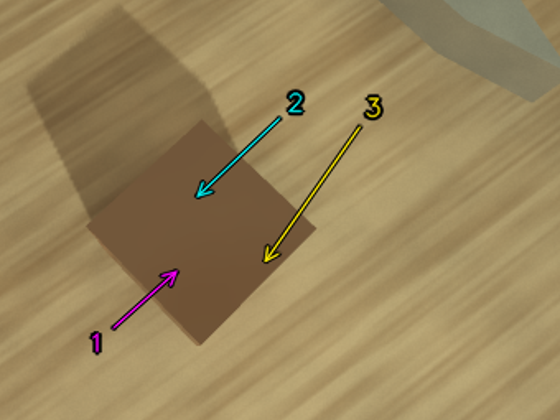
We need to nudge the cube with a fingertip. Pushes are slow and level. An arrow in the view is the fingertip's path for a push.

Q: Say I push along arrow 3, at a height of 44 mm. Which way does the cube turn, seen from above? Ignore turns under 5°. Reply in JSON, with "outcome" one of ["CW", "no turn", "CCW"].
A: {"outcome": "CW"}
